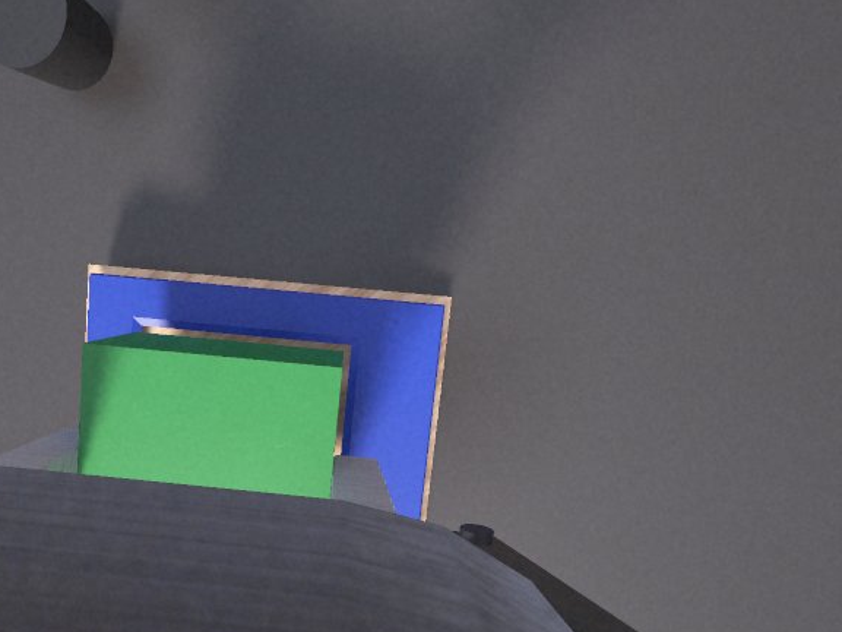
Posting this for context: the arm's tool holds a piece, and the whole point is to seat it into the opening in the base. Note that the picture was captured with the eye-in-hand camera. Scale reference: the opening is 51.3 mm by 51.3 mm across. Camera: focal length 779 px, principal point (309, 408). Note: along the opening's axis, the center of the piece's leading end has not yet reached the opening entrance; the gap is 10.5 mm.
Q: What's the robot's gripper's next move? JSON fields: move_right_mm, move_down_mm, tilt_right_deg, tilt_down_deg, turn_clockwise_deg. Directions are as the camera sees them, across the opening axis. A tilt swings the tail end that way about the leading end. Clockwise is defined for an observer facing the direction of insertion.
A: {"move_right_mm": -0.2, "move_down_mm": 1.1, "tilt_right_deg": 0, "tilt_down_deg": 0, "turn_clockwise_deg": 0}
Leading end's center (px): (231, 443)
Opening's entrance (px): (237, 439)
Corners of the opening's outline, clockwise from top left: (140, 325), (351, 345), (331, 550), (129, 529)
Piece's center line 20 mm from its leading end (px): (217, 463)
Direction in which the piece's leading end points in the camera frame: [0.05, -0.15, 0.99]
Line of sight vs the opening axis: 14°
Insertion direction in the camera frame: [0.05, -0.15, 0.99]
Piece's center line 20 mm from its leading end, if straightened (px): (217, 463)
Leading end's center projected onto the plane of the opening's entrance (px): (238, 435)
